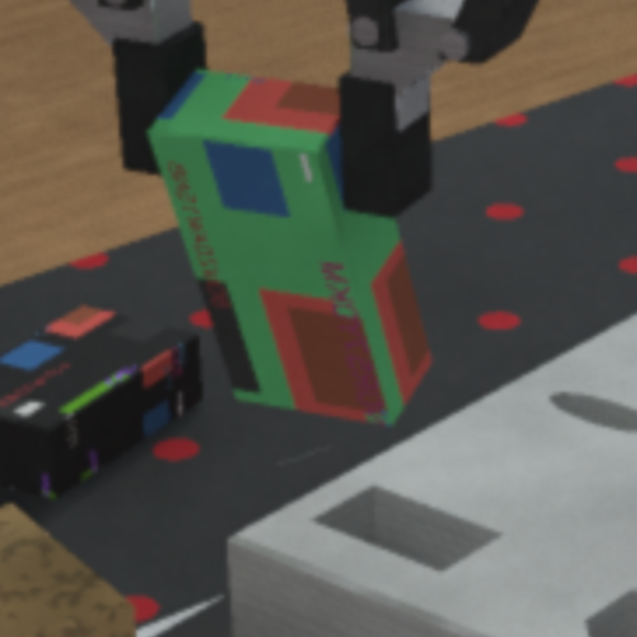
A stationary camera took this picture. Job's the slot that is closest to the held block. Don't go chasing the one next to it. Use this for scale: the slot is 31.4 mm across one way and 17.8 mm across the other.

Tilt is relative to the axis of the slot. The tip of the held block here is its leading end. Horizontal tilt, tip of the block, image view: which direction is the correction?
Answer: Left
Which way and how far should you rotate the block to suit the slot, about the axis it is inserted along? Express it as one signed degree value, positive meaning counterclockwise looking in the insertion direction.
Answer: -14°
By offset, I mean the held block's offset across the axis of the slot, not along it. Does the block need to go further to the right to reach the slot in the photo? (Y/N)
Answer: Y
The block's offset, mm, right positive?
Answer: -11.8 mm
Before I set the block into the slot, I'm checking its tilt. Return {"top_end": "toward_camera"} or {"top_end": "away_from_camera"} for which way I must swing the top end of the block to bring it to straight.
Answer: {"top_end": "away_from_camera"}
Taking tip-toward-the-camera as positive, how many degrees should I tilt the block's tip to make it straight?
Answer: 15 degrees
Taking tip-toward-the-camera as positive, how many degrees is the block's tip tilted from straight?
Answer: -15 degrees
